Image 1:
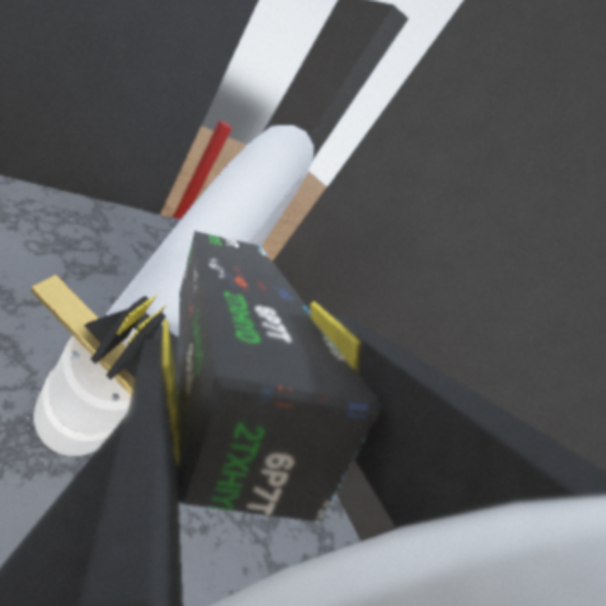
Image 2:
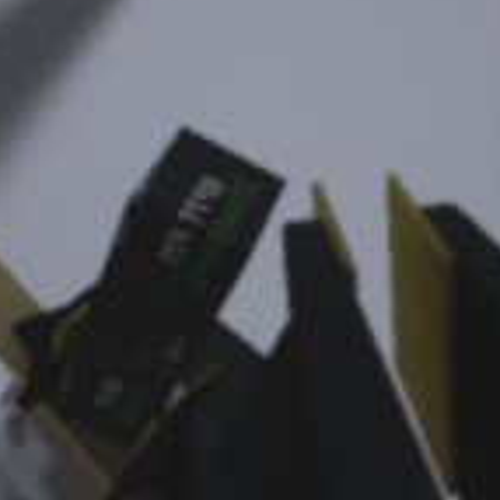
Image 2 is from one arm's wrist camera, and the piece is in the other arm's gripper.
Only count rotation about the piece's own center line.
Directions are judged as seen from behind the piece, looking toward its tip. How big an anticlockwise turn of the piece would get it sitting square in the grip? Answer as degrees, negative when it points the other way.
19
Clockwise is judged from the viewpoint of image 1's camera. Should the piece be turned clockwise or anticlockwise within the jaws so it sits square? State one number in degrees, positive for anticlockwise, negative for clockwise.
19
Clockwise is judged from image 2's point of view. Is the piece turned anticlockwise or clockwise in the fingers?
Anticlockwise
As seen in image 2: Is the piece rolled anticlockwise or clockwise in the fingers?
Anticlockwise
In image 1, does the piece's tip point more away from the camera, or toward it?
Away
